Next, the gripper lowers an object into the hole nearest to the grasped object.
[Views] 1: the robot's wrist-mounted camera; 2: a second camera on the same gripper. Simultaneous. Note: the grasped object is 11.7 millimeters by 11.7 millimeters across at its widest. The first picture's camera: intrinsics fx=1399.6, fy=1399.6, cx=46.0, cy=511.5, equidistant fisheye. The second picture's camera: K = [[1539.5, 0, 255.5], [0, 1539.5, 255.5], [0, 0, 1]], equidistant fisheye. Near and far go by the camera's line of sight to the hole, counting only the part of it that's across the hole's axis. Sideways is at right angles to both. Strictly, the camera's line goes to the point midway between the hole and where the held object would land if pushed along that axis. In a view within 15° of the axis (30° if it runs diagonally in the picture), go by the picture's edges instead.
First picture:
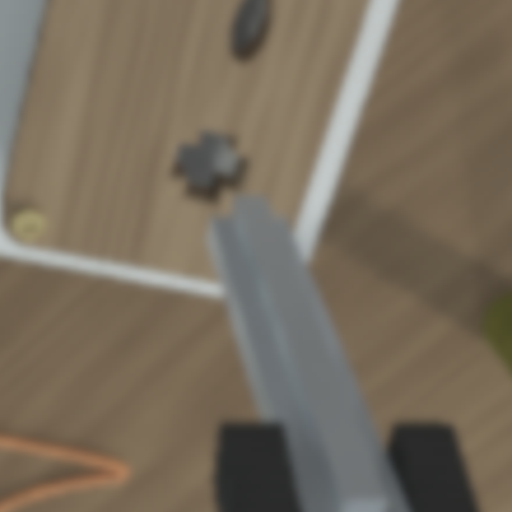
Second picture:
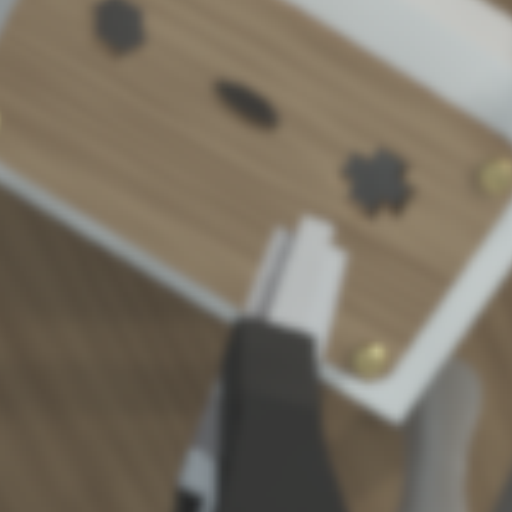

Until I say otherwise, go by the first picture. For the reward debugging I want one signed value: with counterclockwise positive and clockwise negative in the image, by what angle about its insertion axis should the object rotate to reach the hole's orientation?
-13°
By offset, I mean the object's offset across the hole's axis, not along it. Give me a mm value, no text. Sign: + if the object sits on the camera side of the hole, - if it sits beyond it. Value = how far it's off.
7.7
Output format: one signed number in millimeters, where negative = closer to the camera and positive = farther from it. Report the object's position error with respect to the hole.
-7.7
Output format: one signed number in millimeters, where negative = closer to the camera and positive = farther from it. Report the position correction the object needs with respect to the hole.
7.7
